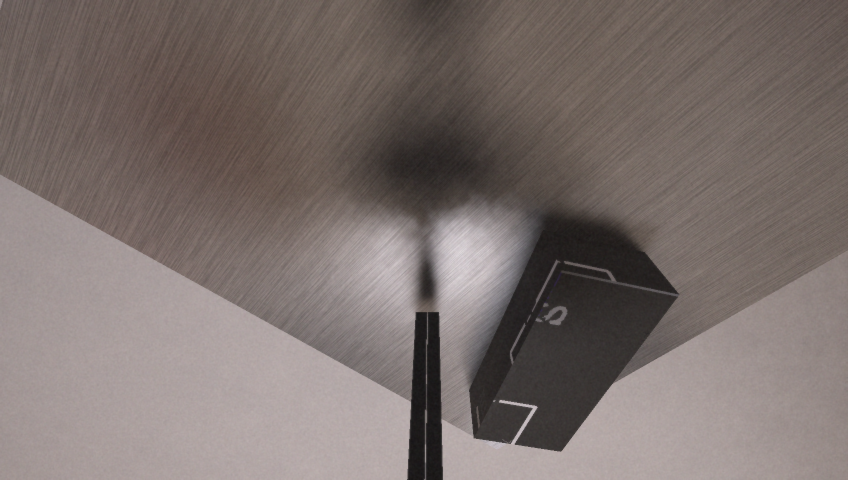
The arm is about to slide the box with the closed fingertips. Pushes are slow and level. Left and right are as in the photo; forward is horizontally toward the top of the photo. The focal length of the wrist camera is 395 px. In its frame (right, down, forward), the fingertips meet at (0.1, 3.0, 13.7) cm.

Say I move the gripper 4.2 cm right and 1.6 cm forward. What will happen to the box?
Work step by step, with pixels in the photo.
The push goes from (427, 325) to (556, 290).
In the photo, it goes mostly right.
The center of mass is at (552, 351).
The push's line passes above the center of mass.
Pushing right, above the center of mass, turns it clockwise.
Answer: It slides, and turns clockwise by about 20° (seen from above).

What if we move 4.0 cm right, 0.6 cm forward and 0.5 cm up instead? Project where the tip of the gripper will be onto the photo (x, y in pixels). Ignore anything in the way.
(548, 323)

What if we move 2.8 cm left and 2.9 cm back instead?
(353, 378)

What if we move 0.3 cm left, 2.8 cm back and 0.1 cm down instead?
(418, 376)
